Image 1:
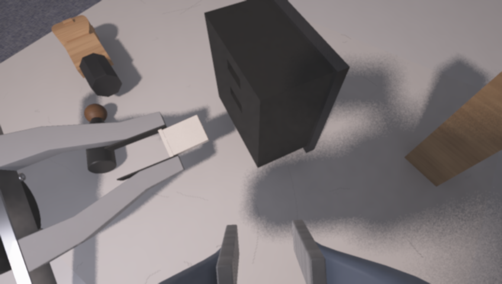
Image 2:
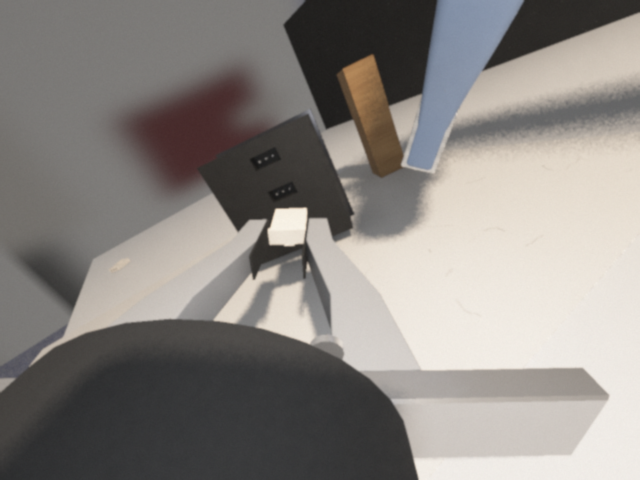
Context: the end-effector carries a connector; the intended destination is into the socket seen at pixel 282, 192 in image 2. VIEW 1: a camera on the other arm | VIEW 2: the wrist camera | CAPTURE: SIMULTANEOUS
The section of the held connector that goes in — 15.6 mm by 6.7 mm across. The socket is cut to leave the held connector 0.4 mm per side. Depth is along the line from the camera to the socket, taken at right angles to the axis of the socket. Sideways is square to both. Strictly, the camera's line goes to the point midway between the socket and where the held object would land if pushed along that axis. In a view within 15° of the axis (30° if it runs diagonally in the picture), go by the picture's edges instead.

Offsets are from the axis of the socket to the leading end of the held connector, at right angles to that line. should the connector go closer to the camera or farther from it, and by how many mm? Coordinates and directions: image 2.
closer to the camera, 1.4 mm
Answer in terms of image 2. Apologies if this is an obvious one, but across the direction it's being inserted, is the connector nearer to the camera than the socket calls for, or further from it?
further
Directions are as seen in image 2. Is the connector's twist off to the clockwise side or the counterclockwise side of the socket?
clockwise
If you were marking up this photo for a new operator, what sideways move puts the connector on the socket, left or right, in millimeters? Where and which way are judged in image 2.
Left, 8.9 mm
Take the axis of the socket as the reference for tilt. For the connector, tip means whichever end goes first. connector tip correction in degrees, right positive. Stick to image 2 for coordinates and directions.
4
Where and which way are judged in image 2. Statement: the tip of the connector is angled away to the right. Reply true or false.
false
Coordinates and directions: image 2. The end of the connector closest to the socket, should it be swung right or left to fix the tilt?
It should be swung right.
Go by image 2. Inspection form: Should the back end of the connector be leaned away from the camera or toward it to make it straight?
The back end should be leaned 4° toward the camera.
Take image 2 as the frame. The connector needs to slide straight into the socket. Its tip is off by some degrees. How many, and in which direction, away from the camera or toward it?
4 degrees, toward the camera.
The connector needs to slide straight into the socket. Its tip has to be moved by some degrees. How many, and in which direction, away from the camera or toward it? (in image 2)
4 degrees, away from the camera.
